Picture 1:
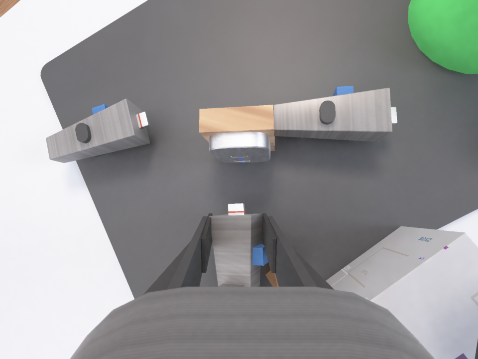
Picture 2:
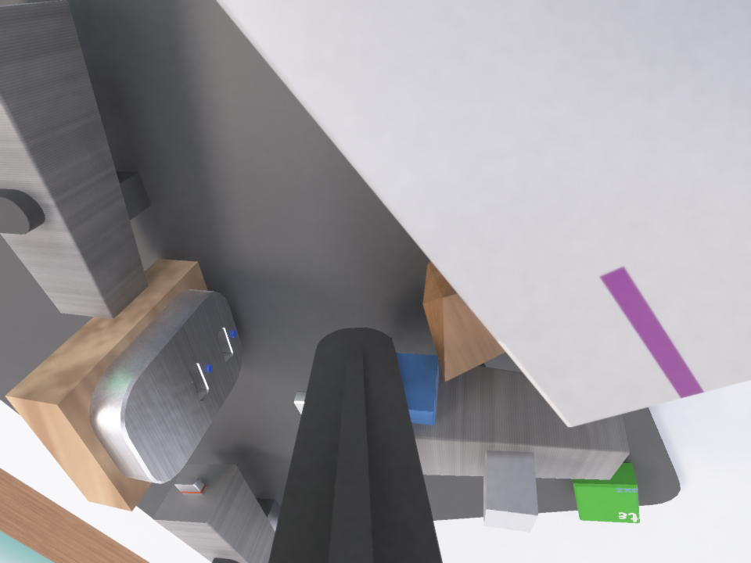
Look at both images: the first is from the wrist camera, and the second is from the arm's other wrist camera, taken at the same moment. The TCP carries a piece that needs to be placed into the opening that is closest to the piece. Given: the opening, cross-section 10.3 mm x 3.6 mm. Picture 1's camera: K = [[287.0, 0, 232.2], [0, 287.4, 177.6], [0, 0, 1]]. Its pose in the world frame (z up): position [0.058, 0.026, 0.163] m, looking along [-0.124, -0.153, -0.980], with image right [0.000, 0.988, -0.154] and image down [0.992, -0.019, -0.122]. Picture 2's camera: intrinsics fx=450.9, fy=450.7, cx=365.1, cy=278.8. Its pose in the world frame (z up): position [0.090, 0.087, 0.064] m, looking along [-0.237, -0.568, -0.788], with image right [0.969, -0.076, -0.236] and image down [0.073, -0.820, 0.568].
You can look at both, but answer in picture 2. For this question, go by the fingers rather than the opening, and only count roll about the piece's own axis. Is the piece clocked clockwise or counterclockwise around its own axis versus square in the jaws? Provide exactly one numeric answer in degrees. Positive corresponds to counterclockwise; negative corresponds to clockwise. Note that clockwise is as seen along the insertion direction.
23
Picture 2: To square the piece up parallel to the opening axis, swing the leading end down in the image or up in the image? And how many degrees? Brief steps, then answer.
Leading end at [300, 405]
50 mm back along its center line: [519, 425]
If it were straight, that would be at [518, 438]
The difference has a component of 12.4 px up in the image
At about 4.87 px/mm, that's 12.4 / 4.87 = 2.5 mm
Its back end leans asin(2.5 / 50) = 3° that way, so its leading end points down in the image
Final answer: up, 3°
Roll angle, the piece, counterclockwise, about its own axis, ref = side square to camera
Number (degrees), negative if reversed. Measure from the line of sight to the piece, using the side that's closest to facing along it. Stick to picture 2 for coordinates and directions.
-24
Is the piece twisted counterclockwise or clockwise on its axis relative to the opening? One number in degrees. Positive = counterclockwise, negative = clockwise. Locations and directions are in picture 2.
14
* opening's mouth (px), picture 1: [239, 156]
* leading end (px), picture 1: [236, 203]
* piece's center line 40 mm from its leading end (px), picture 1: [239, 274]
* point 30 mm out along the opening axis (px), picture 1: [239, 207]
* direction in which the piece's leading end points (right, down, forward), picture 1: [-0.04, -1.00, 0.09]
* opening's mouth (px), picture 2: [199, 382]
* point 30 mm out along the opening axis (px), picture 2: [310, 398]
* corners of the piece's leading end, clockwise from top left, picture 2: [297, 390], [306, 408], [303, 419], [293, 402]
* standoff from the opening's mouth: 27.8 mm
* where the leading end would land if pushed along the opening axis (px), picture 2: [198, 390]
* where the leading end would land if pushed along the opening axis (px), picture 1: [236, 156]
